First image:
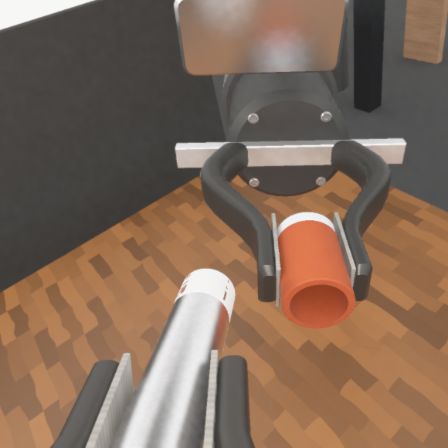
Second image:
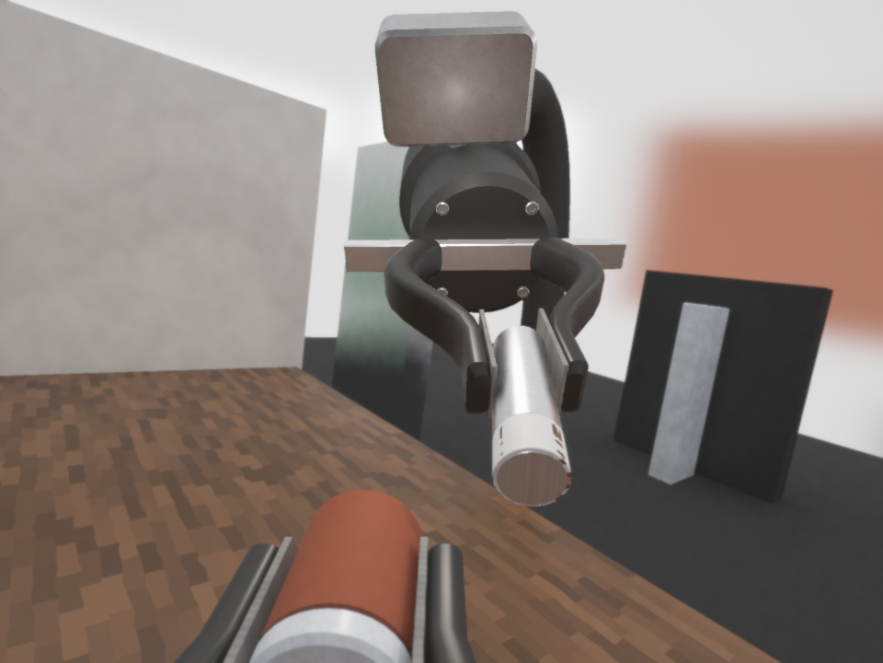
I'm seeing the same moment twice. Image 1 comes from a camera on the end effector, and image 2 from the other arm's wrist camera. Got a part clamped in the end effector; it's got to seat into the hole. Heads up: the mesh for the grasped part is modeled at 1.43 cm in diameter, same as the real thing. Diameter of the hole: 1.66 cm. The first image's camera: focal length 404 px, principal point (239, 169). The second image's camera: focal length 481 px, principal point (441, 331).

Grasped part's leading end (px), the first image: (208, 291)
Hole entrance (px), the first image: (318, 305)
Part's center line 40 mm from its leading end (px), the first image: (164, 426)
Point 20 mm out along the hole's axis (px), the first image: (331, 371)
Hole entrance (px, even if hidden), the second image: (365, 540)
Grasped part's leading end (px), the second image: (531, 479)
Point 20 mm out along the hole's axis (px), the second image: (379, 481)
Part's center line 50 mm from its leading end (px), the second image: (518, 348)
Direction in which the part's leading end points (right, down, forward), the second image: [-0.10, 0.45, -0.89]
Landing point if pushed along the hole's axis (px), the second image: (535, 490)
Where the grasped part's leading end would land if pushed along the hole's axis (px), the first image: (209, 281)
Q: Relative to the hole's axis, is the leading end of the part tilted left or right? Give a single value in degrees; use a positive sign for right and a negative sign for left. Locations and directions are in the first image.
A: 5.0
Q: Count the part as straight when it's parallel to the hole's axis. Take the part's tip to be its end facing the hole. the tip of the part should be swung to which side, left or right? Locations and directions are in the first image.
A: left
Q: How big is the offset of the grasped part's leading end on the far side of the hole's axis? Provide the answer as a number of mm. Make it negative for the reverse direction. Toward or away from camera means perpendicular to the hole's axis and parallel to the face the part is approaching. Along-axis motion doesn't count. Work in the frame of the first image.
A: -11.1
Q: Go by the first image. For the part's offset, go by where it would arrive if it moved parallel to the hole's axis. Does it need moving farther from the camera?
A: Yes.
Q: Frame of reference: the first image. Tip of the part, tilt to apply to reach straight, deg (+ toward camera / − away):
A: 13.9°
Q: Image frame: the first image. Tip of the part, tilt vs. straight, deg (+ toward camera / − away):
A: -13.9°
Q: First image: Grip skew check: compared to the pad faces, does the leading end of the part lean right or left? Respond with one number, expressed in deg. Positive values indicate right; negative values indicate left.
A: 7.7
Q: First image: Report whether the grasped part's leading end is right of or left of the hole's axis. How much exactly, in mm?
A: Left, 29.9 mm
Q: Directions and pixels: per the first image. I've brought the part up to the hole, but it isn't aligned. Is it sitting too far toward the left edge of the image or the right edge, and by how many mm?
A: The left edge, 29.9 mm
